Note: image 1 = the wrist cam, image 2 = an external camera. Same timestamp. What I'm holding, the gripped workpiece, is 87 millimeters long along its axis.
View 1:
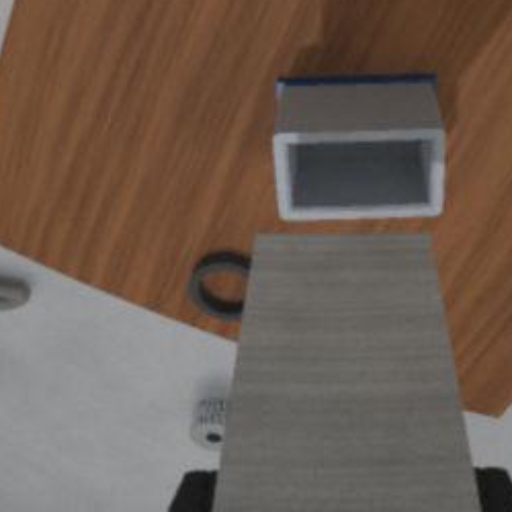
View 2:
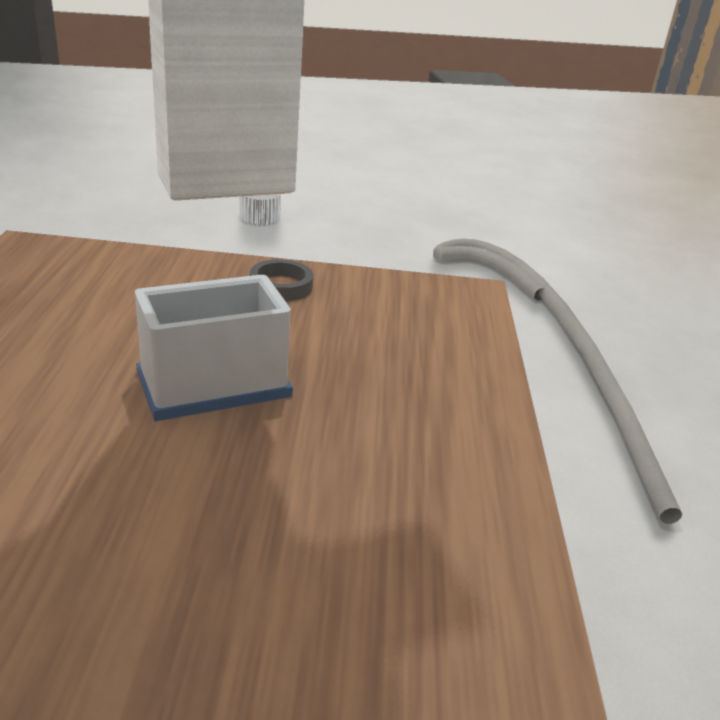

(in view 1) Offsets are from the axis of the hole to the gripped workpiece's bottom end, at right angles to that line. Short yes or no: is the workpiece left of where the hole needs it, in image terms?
Yes
